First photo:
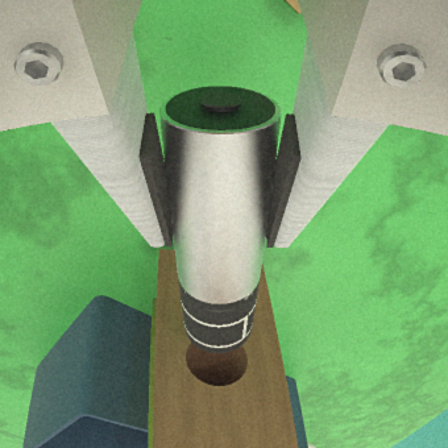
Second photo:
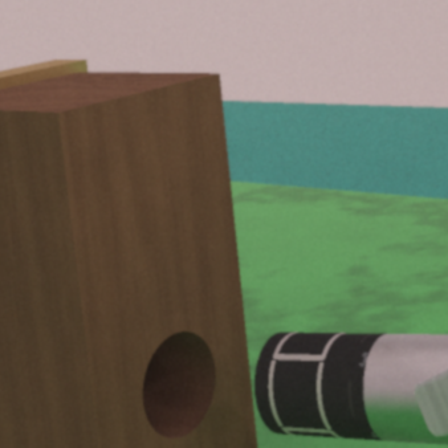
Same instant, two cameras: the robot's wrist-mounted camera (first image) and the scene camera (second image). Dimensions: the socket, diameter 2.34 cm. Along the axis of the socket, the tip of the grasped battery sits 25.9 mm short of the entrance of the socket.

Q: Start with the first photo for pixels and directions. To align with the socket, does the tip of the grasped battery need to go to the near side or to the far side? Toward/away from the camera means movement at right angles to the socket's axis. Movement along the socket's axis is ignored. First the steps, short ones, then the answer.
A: The first photo: tip at (218, 323), socket at (217, 358)
The second photo: tip at (280, 382), socket at (180, 384)
Let g be the gap along the axis, d the offset away from the first photo's camera, and s the offset to the right in the first photo
s ≈ -2.5 mm
In the first photo it looks 10.3 mm out along the axis: 0.54 g + 0.84 d + 0.01 s = 10.3
In the second photo it looks 20.4 mm out along the axis: 0.74 g + 0.12 d - 0.66 s = 20.4
Solving: g = 26.1 mm, d = -4.5 mm
Final answer: Far side
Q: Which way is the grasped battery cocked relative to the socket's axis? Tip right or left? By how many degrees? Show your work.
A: Tip at (218, 323)
50 mm back along its center line: (219, 193)
If it were straight, that would be at (252, 184)
The difference has a component of 28.1 px left
At about 4.77 px/mm, that's 28.1 / 4.77 = 5.9 mm
Its back end leans asin(5.9 / 50) = 7° that way, so its tip points right
Final answer: 7 degrees right
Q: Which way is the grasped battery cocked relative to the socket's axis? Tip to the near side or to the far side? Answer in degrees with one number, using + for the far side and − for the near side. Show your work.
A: If it were straight, the grasped battery would be seen about 38° from end-on
It's seen about 32° from end-on
Its back end leans 38 - 32 = 6° to the near side, so its tip points to the far side
Final answer: 6
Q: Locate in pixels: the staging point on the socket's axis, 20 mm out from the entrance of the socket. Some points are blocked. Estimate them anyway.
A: (225, 326)
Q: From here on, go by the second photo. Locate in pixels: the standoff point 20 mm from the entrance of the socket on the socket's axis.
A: (249, 399)
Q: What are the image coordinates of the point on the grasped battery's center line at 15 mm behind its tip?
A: (343, 385)
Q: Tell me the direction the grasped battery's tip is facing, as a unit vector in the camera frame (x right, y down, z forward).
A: [-0.82, 0.07, 0.57]
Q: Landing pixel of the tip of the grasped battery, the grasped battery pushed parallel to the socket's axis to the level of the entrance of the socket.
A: (189, 364)
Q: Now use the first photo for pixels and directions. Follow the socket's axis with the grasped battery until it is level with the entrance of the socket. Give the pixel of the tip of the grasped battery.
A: (208, 366)
